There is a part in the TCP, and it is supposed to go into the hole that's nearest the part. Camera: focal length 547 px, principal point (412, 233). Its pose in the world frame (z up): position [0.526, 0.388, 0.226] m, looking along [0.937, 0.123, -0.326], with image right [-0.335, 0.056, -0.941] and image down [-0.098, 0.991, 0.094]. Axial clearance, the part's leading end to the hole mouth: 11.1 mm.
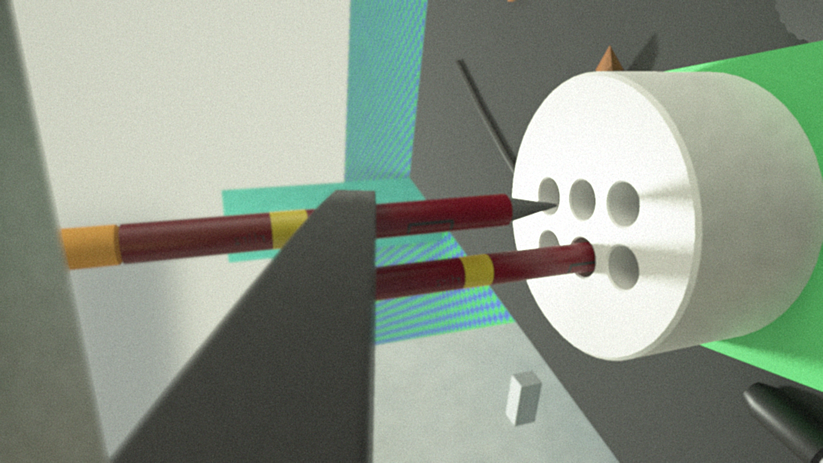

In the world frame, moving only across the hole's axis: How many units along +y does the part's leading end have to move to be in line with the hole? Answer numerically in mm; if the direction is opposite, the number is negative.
-0.6

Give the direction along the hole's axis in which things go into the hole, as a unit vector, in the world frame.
[0.00, 0.00, -1.00]

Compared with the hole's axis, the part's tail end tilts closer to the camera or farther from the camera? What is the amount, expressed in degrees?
0 degrees

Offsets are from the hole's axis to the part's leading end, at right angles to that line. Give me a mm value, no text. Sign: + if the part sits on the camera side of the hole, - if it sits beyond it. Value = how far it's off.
2.7

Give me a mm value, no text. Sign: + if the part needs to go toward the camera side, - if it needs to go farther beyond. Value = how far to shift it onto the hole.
-2.7

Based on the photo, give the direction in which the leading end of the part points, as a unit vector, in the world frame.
[0.00, 0.00, -1.00]
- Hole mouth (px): (581, 200)
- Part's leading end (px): (556, 205)
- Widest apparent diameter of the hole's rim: 41 px
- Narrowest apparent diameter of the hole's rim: 26 px
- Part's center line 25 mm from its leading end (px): (480, 212)
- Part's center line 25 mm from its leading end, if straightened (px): (480, 212)
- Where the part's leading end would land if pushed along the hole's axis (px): (587, 202)
